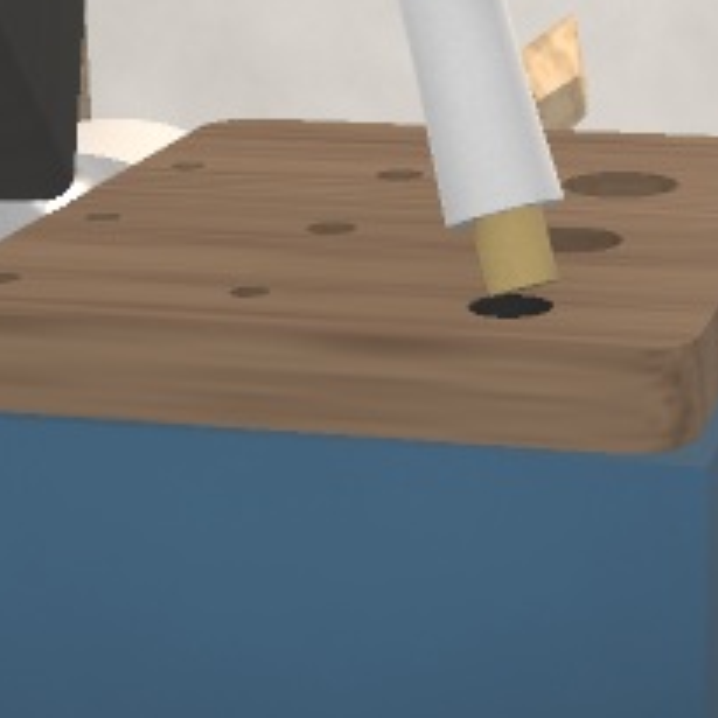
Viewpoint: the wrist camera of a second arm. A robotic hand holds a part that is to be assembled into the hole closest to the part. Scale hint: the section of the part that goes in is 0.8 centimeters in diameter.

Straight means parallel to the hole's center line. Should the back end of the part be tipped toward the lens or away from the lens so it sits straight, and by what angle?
Toward the lens, 18°

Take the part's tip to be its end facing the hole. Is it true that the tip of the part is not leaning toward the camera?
No

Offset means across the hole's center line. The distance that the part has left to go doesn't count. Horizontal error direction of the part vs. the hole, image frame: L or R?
R

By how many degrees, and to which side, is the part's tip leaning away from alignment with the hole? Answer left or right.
13 degrees, right

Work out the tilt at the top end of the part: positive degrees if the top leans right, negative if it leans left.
-13°

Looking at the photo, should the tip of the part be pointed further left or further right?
It should be pointed further left.
